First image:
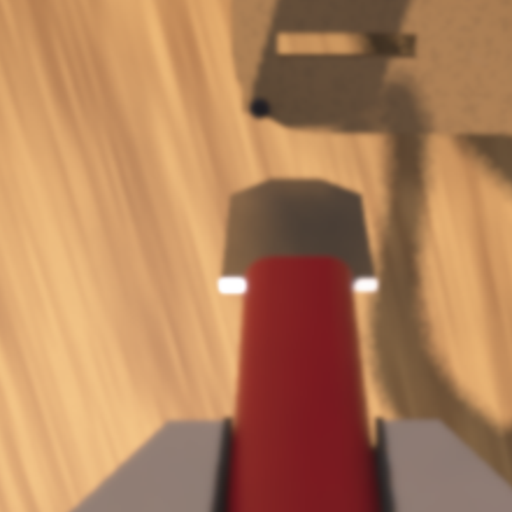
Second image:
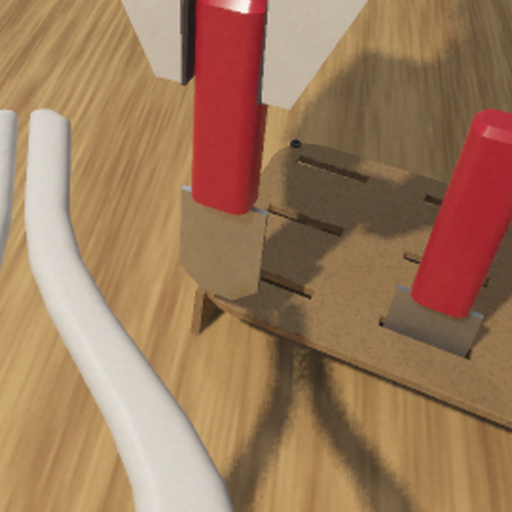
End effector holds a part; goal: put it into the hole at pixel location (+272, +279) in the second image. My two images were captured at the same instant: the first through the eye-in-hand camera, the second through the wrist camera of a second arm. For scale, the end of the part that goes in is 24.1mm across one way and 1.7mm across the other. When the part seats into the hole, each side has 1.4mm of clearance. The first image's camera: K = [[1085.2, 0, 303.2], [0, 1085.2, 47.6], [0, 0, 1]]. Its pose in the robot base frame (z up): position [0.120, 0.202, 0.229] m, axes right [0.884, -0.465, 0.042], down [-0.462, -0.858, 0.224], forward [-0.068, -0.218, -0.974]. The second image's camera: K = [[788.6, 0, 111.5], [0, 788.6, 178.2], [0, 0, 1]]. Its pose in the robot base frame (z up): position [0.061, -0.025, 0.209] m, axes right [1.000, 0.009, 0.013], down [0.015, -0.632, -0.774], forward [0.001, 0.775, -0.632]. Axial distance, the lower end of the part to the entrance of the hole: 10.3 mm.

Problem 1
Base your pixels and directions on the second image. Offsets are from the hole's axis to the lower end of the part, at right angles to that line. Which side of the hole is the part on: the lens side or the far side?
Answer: the lens side
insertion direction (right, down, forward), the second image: [-0.01, 0.77, 0.63]
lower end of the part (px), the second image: [217, 293]
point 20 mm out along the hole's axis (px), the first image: [356, 70]
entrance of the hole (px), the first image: [347, 45]
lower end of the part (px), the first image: [295, 180]
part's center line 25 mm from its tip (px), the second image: [221, 236]
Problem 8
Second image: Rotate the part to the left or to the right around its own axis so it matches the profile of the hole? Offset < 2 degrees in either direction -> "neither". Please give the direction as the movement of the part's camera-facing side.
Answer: neither
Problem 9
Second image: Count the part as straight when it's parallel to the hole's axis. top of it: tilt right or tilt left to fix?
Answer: right
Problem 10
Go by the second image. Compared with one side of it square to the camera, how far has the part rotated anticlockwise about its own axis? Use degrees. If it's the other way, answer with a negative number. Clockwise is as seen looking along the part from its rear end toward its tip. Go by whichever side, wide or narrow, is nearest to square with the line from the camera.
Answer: -19.5
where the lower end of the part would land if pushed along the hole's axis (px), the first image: [293, 162]
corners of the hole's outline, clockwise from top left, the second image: [236, 260], [315, 289], [310, 298], [231, 268]
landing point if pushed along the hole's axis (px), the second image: [214, 316]
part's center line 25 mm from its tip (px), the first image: [297, 242]
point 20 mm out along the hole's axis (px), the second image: [282, 233]
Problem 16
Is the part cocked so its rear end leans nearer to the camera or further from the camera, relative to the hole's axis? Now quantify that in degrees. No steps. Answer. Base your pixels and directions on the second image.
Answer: nearer, 4.1 degrees
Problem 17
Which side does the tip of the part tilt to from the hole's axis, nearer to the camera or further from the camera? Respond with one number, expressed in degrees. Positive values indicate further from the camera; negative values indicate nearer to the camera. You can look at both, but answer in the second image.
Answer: 4.1
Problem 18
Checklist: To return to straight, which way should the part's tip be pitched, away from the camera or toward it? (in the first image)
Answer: The tip should be pitched 4.1° away from the camera.
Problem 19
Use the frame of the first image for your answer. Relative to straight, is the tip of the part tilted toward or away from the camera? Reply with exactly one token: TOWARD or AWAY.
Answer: TOWARD
